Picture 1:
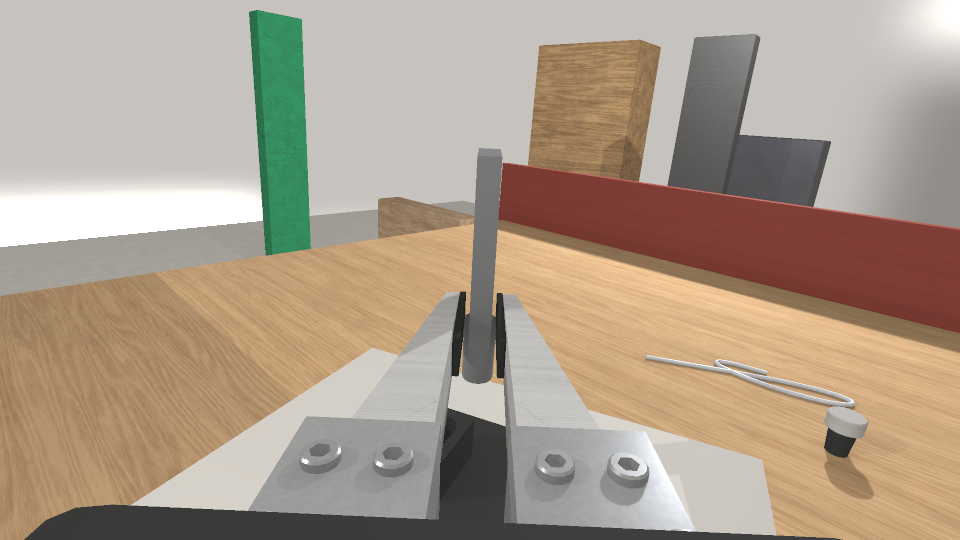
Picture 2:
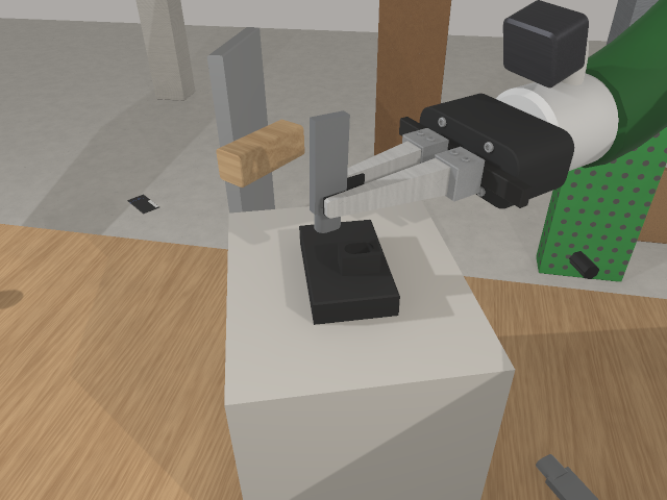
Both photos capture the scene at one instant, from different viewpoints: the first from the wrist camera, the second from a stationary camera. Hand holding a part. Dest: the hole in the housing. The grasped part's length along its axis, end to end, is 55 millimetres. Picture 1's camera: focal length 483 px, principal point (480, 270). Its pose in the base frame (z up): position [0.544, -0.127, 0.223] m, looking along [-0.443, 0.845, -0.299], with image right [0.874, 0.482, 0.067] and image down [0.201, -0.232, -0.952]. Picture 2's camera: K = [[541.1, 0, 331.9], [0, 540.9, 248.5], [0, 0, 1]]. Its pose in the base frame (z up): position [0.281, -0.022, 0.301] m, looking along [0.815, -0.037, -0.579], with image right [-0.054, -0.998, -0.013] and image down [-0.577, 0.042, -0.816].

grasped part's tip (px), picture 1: (477, 370)
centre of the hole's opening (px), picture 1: (433, 430)
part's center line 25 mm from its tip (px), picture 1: (482, 278)
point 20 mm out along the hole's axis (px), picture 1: (436, 355)
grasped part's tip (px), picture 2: (327, 227)
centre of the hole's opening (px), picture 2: (359, 248)
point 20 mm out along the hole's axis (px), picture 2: (359, 212)
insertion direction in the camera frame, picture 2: [0.01, 0.82, 0.58]
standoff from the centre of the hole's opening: 10.5 mm
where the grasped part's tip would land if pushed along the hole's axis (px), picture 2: (327, 245)
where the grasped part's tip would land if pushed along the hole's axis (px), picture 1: (474, 406)

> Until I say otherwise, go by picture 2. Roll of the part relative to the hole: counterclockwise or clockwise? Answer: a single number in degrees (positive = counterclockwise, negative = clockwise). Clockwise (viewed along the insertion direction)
23

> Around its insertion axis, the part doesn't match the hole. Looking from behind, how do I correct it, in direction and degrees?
Clockwise by 23°

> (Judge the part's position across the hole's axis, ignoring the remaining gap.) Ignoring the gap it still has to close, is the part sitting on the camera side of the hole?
No

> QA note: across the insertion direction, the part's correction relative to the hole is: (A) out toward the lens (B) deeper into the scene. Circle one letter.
A

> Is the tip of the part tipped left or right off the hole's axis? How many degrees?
2 deg left

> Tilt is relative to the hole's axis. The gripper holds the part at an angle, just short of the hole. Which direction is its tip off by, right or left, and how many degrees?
Left, 2 degrees
